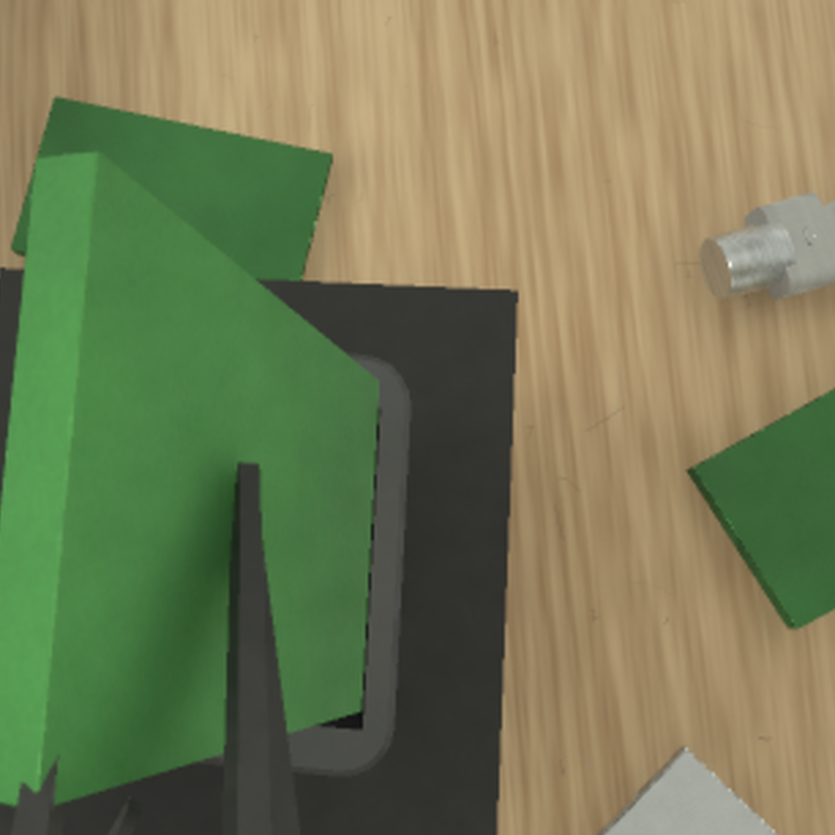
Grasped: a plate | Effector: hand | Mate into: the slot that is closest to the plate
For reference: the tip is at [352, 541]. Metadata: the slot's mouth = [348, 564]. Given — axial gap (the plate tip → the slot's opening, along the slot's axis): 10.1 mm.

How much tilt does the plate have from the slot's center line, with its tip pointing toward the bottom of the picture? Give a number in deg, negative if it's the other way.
1
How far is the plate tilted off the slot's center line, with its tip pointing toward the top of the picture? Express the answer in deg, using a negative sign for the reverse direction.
-1
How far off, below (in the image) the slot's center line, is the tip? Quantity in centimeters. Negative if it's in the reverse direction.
-0.4
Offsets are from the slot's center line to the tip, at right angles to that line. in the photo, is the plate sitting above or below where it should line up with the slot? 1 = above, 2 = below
1
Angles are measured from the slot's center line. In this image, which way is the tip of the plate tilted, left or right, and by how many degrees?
Right, 18 degrees
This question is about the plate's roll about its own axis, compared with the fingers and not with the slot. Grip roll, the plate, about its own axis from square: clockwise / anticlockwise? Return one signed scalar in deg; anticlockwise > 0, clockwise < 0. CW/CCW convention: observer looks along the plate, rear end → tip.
0
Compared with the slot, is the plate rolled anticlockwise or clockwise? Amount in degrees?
0°
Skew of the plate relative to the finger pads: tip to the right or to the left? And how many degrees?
26° right
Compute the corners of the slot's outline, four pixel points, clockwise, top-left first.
[334, 404], [380, 407], [362, 730], [314, 726]
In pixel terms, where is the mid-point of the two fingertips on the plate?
[171, 471]
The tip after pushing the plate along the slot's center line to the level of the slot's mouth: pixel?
[350, 544]
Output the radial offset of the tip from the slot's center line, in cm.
0.4
